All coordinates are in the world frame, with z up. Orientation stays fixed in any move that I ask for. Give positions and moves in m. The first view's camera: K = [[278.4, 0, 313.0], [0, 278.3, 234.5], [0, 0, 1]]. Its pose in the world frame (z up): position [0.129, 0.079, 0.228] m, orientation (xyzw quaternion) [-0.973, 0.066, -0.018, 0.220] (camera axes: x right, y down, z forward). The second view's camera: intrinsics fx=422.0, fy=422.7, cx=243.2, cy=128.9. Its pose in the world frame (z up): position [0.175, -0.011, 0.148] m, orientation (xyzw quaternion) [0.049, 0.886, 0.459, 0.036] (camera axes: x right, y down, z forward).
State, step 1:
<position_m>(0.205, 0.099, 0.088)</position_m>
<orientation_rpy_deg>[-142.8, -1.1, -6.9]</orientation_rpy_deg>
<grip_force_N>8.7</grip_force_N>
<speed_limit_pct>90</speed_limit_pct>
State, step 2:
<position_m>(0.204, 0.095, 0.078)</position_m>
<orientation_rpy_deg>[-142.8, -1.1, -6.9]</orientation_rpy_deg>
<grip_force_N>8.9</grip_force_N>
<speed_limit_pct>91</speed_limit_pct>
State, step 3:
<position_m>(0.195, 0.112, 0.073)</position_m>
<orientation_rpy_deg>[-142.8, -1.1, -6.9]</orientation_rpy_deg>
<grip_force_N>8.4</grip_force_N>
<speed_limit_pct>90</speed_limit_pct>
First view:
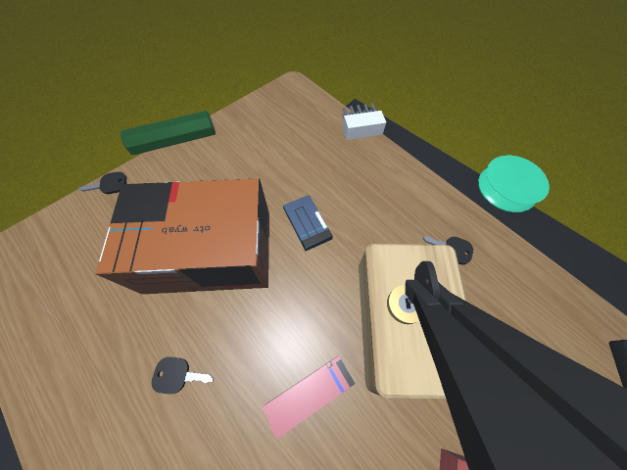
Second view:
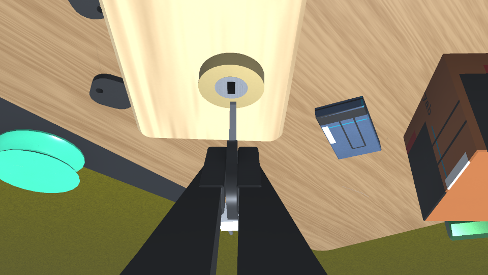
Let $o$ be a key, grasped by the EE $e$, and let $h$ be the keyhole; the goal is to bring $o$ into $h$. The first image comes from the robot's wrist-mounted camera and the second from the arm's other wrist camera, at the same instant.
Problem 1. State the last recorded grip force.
8.4 N
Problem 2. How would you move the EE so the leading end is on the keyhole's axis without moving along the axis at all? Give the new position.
(0.196, 0.111, 0.073)
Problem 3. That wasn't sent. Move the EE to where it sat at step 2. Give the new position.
(0.204, 0.095, 0.078)
